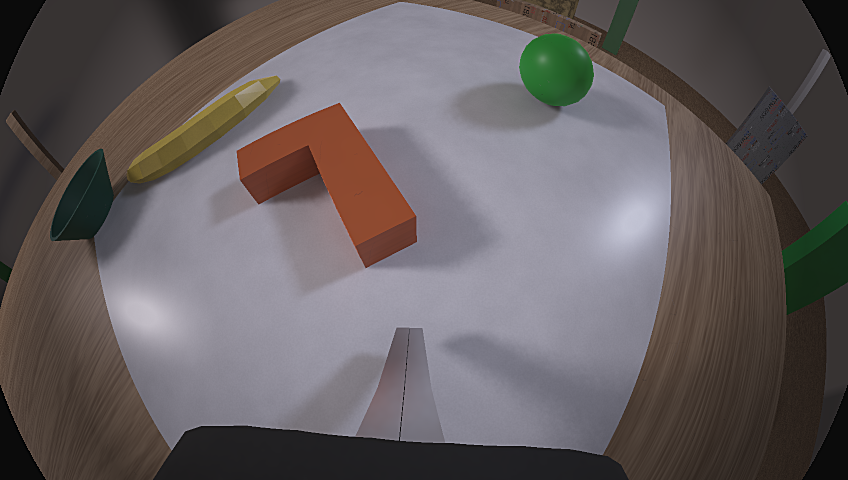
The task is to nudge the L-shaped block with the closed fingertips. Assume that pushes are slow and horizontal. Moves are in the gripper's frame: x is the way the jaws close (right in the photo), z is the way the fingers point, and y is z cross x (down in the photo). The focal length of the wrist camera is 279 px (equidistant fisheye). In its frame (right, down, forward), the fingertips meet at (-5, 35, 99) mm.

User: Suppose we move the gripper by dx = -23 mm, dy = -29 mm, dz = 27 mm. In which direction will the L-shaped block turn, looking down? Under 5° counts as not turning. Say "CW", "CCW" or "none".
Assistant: none

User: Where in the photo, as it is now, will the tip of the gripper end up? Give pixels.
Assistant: (357, 237)

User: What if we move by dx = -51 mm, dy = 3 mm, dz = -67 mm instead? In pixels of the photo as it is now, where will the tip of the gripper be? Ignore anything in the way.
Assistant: (194, 466)

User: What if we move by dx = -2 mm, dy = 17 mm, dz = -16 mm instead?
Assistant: (403, 395)
